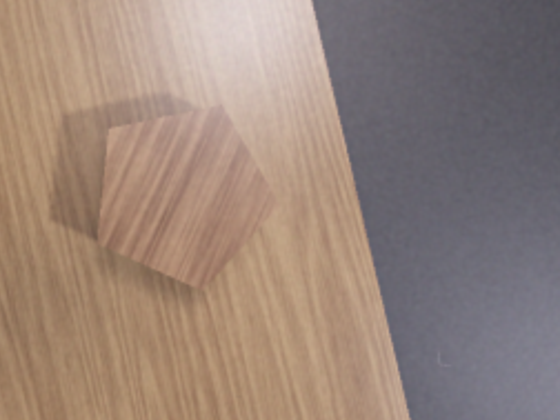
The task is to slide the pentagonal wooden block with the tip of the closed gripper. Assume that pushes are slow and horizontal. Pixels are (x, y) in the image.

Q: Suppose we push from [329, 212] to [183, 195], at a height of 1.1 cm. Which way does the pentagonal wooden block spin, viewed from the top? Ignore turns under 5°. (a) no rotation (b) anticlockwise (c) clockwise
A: a
